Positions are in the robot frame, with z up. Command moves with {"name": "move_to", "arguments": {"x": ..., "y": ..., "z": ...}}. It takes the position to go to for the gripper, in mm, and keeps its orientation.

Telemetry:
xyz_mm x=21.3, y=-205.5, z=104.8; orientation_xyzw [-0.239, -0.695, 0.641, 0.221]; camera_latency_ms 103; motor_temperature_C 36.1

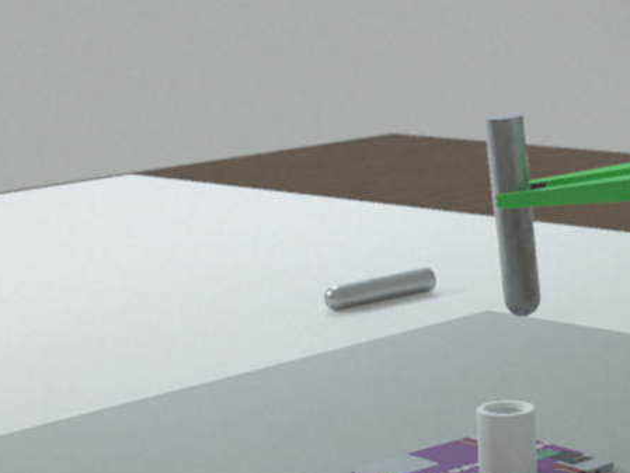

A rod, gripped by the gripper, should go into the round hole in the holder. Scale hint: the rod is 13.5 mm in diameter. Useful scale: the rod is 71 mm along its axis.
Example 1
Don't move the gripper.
{"name": "move_to", "arguments": {"x": 21.3, "y": -205.5, "z": 104.8}}
